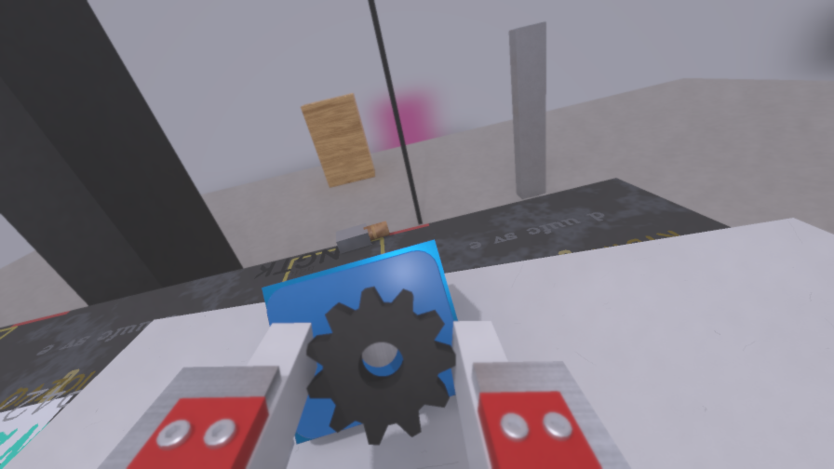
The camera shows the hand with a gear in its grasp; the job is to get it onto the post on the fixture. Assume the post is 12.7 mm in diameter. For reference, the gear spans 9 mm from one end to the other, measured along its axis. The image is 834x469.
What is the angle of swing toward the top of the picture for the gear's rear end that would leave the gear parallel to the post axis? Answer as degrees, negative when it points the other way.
+3
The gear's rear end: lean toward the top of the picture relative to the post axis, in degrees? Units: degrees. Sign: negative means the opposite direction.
-3
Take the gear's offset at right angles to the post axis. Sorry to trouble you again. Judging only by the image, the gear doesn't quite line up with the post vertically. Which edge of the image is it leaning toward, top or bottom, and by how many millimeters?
Bottom, 1.5 mm
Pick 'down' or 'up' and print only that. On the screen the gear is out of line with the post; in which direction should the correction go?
up
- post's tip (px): (378, 347)
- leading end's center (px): (382, 354)
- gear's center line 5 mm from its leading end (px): (381, 360)
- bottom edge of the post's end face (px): (378, 367)
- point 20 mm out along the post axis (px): (372, 365)
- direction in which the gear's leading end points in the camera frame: [-0.04, 0.07, 1.00]
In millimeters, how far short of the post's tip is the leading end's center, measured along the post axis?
Unclear from nearly end-on: roughly 0 to 9 mm. A side view would settle it.
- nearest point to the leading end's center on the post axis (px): (377, 350)
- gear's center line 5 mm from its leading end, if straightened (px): (381, 359)
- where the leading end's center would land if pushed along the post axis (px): (383, 351)
